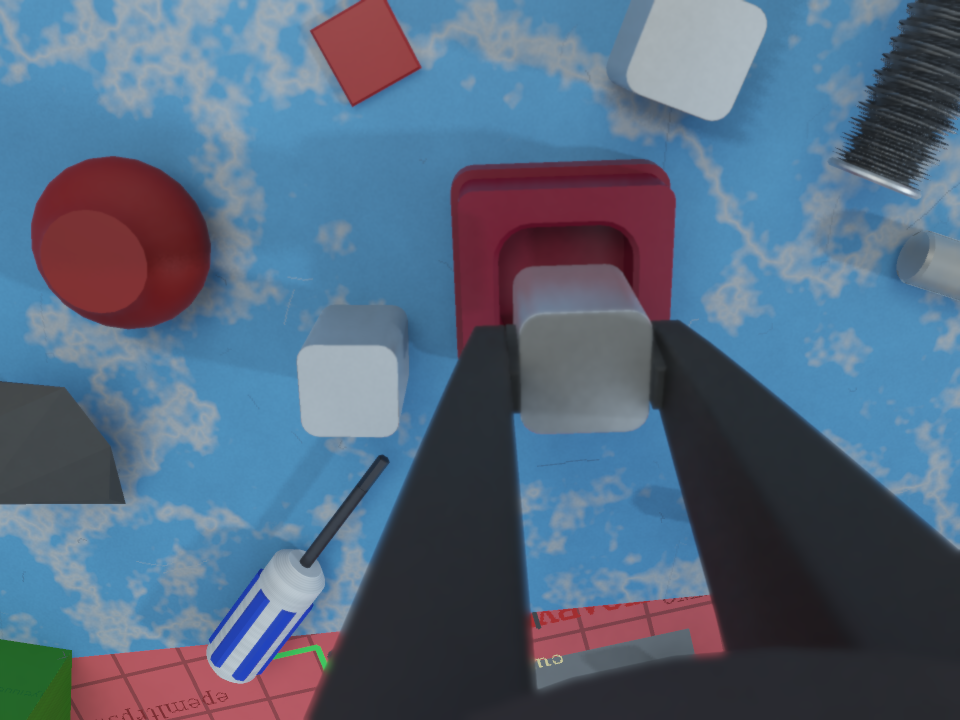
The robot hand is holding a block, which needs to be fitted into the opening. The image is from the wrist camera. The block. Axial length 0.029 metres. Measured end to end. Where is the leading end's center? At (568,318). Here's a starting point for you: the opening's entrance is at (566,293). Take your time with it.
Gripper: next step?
It's lined up and straight, so push it straight in.
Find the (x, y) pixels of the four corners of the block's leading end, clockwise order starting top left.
(512,266), (625,263), (622,368), (514,371)
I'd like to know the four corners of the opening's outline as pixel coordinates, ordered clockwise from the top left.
(497,229), (635,225), (631,354), (500,358)
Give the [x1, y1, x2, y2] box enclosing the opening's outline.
[497, 225, 635, 358]
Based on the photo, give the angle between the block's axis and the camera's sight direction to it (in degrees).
19°
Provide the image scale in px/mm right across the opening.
4.7
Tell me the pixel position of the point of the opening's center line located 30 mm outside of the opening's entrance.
(581,341)
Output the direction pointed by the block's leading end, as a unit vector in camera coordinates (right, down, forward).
[0.01, -0.37, 0.93]
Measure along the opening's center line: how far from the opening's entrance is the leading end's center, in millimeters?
17 mm
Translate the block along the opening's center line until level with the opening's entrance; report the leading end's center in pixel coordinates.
(561,293)
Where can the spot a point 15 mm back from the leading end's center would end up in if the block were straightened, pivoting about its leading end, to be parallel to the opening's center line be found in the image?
(576,345)
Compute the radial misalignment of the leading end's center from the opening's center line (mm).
1 mm
